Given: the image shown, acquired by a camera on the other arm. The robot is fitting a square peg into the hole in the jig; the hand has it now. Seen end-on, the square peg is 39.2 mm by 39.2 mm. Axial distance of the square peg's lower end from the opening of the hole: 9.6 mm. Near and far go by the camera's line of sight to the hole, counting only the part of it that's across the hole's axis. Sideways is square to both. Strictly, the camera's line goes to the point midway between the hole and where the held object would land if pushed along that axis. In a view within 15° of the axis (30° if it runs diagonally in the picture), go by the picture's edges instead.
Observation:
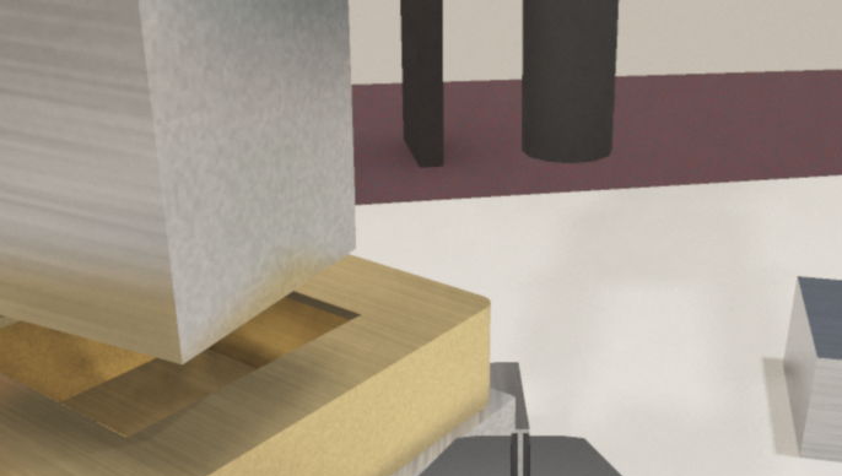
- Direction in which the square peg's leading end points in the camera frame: [-0.04, 0.90, 0.43]
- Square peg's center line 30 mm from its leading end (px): (135, 56)
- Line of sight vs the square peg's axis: 66°
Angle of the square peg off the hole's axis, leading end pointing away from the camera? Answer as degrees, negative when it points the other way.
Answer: 1
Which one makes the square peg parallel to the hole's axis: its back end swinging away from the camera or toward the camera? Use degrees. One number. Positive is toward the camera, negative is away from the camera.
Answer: -1
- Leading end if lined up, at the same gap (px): (149, 266)
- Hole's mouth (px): (158, 327)
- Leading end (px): (162, 271)
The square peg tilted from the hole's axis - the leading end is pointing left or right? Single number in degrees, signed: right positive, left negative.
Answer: -1
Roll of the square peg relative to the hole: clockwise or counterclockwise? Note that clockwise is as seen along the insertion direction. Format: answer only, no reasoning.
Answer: Counterclockwise
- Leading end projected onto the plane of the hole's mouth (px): (170, 332)
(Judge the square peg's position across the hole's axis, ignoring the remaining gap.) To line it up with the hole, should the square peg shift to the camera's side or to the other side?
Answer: the other side
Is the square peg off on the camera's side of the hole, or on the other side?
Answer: the camera's side
